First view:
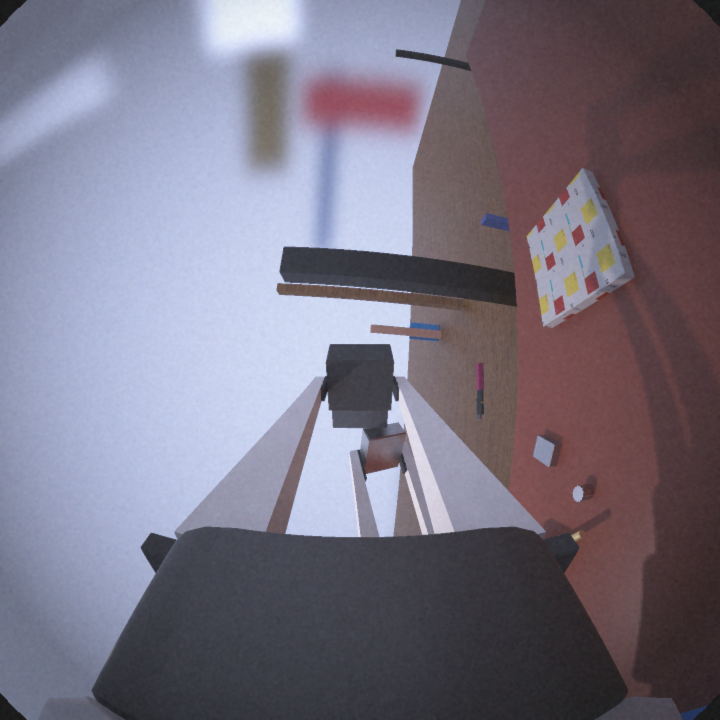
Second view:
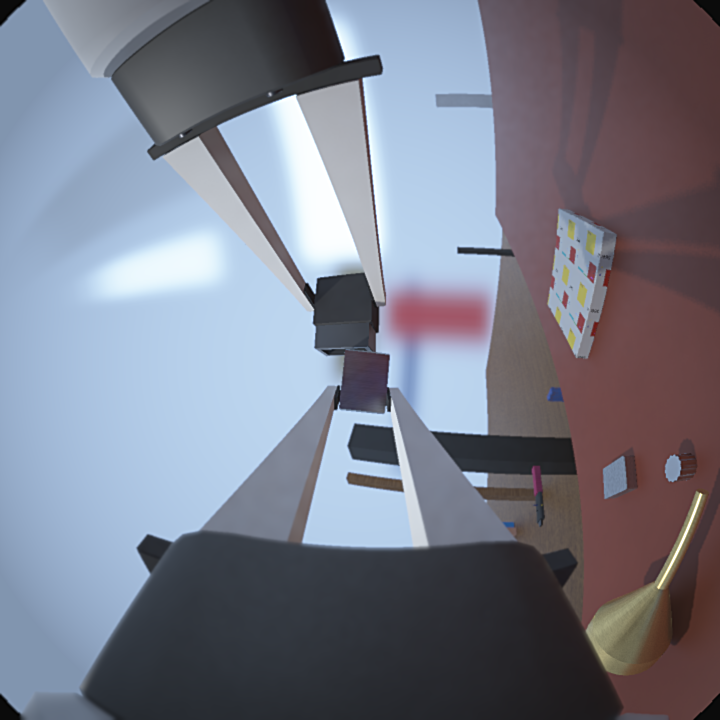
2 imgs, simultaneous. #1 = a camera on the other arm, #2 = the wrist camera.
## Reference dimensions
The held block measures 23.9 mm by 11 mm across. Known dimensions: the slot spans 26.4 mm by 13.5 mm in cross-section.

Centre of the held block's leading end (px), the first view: [384, 430]
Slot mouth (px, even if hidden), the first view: [360, 418]
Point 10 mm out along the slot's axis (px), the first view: [360, 431]
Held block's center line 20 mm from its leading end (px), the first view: [380, 453]
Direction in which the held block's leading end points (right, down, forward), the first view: [0.08, -0.87, -0.49]
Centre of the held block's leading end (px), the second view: [366, 352]
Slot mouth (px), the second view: [345, 351]
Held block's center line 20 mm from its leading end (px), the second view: [363, 389]
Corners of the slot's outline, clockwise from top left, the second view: [320, 349], [364, 347], [370, 353], [328, 355]
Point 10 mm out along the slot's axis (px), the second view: [344, 368]
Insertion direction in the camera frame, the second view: [0.03, -0.97, 0.22]
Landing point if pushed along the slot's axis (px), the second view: [367, 347]
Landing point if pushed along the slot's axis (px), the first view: [384, 426]

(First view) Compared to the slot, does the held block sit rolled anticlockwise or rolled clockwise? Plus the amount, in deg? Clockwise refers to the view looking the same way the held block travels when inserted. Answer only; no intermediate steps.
Clockwise, 19°

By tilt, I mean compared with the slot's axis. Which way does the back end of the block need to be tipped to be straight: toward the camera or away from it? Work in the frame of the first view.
The back end needs to be tipped toward the camera.

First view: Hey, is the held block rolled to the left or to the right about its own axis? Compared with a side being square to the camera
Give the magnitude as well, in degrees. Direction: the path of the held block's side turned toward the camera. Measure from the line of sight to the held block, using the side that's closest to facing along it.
Right, 29°

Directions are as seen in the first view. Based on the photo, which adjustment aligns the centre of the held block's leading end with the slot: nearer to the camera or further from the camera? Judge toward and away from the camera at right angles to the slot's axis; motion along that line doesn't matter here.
Further

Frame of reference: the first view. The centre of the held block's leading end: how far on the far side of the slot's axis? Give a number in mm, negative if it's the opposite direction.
-6.9
